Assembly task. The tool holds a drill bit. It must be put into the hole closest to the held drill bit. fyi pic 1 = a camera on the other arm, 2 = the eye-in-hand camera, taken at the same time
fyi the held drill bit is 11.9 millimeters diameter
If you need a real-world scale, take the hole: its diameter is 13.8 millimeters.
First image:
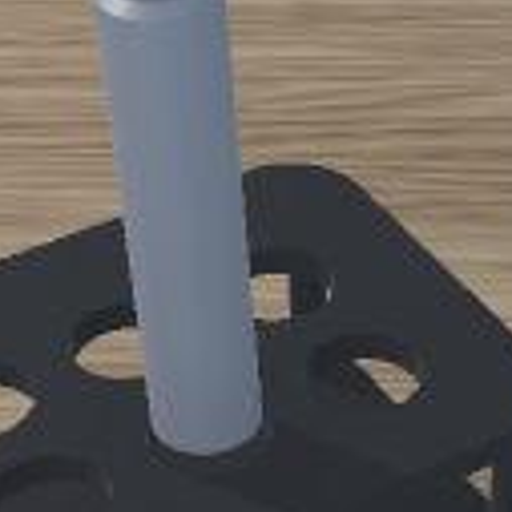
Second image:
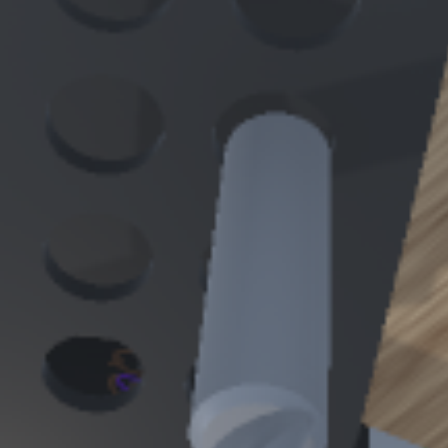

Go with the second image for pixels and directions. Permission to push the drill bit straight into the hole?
Yes. It's lined up and straight, so push it straight in.
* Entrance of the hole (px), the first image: (208, 433)
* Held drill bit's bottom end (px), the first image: (207, 425)
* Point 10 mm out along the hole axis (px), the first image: (201, 361)
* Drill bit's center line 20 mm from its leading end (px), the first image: (190, 273)
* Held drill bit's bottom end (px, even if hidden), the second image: (277, 152)
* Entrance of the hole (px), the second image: (273, 142)
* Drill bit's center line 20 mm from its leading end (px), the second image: (271, 242)
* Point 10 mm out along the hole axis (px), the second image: (270, 184)
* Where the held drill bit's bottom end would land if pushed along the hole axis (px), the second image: (278, 145)
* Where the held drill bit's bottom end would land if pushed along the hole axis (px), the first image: (209, 438)
